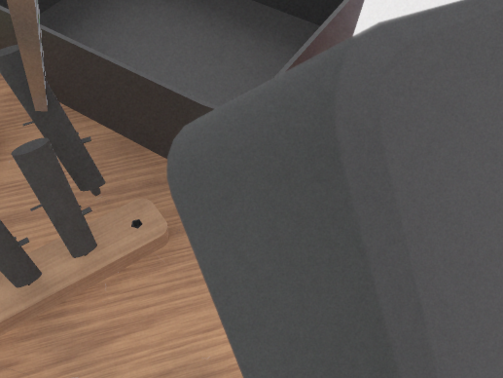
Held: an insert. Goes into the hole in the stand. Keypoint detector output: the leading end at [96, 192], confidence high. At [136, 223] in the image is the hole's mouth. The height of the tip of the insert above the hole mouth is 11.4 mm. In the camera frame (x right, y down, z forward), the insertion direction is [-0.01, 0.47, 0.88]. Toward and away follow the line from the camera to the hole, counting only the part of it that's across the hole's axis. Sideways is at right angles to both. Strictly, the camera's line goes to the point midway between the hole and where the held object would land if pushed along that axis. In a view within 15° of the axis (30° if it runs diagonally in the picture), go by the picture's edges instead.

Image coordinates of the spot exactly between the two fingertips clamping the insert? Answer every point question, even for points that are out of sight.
[40, 95]
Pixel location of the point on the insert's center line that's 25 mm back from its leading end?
[73, 155]
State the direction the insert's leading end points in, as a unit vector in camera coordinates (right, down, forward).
[0.16, 0.49, 0.86]
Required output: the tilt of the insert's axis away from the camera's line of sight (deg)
47
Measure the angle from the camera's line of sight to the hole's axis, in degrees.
36
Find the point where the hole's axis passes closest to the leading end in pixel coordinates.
[132, 210]
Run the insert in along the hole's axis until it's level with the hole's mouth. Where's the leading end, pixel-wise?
[102, 206]
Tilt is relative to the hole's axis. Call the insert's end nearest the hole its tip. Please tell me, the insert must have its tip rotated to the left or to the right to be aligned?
To the left.
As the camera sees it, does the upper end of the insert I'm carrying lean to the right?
No
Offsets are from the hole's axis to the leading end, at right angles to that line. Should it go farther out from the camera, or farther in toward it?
Farther in toward the camera, 16.1 mm.
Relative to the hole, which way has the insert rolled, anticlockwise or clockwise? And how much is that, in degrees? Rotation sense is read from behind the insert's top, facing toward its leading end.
Can't tell exactly from this view: probably between 47° clockwise and 15° clockwise. I'd look again from closer, or from another side.
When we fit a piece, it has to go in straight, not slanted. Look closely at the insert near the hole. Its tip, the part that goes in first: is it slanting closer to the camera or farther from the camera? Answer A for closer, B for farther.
A
